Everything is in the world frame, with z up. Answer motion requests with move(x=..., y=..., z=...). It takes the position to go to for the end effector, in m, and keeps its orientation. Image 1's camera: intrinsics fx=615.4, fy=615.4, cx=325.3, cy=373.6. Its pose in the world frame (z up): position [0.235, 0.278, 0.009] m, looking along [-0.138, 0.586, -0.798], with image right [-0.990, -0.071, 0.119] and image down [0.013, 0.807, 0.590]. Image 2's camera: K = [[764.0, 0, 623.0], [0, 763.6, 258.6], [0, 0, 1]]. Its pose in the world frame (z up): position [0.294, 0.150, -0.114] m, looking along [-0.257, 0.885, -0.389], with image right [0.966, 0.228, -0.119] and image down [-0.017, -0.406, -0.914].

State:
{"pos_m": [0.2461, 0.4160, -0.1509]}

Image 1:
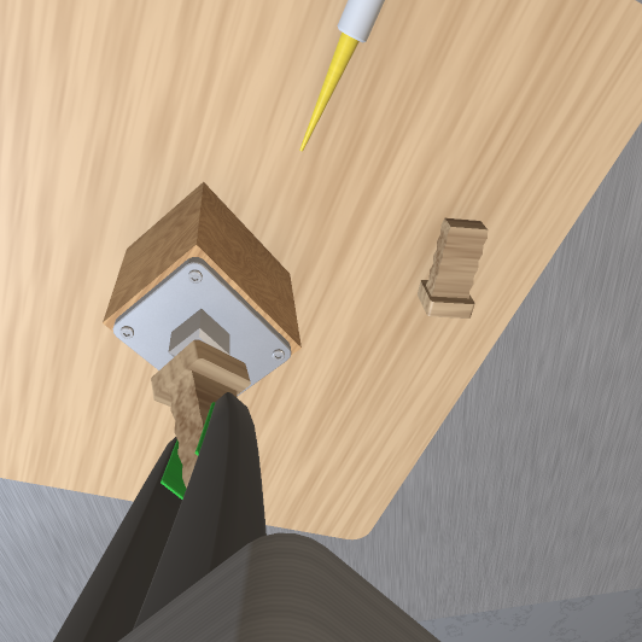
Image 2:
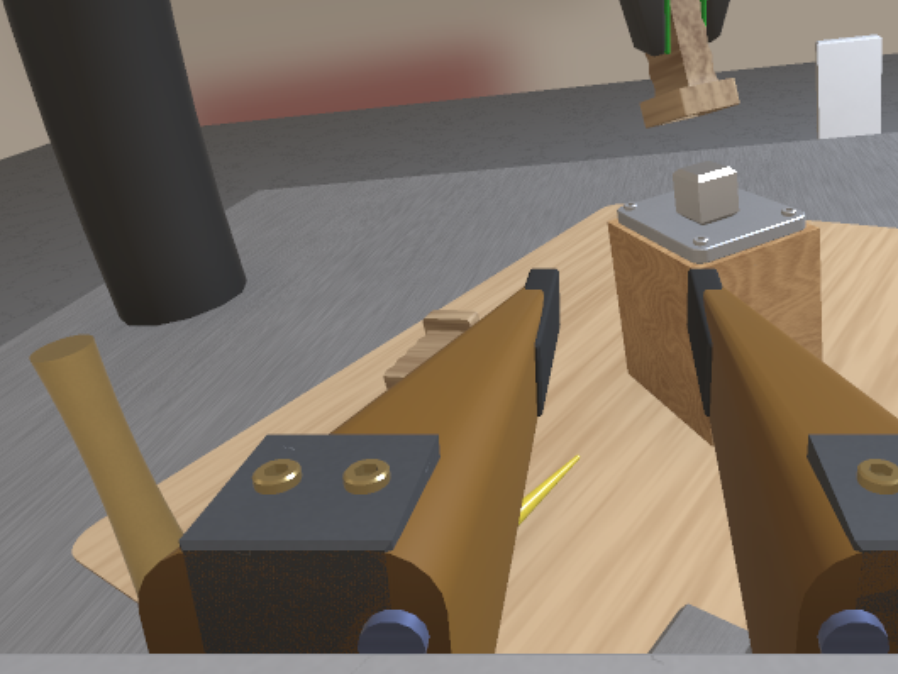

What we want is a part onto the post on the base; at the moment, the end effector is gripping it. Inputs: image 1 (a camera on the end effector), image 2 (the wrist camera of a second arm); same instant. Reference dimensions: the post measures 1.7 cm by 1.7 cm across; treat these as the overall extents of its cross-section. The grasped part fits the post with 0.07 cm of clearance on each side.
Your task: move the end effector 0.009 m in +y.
move(x=0.2461, y=0.4250, z=-0.1509)
